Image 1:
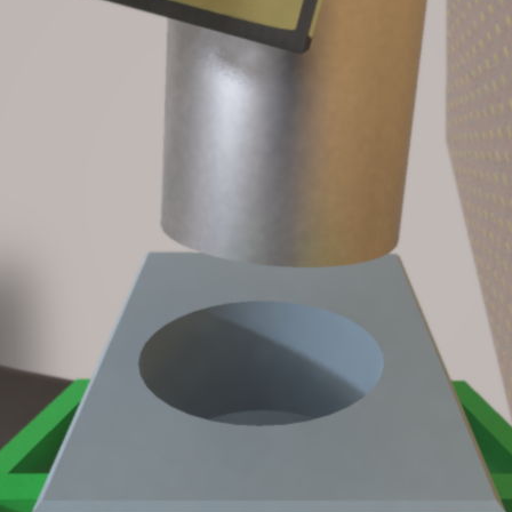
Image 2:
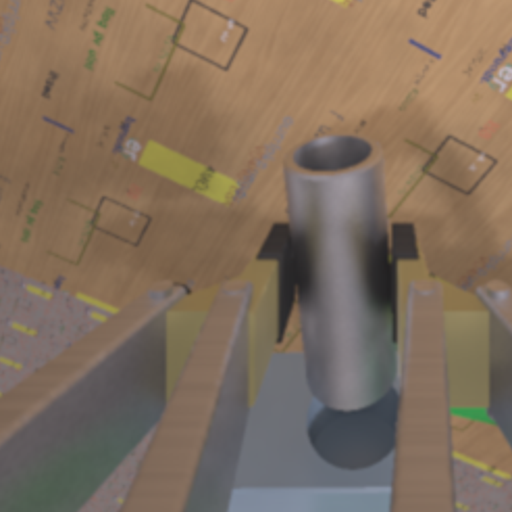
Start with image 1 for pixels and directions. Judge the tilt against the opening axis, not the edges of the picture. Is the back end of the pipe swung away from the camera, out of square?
Yes

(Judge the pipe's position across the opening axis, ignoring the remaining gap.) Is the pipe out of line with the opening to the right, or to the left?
right

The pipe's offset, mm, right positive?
2.0 mm

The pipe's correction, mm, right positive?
-2.0 mm

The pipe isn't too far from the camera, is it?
Yes, it is.

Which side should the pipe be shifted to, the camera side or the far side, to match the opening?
The camera side, 0.7 mm.

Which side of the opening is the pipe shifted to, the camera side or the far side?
The far side, 0.7 mm.

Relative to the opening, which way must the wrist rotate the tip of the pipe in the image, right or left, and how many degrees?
Right, 4 degrees

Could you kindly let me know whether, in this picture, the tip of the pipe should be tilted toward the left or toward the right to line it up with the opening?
The tip should be tilted toward the right.
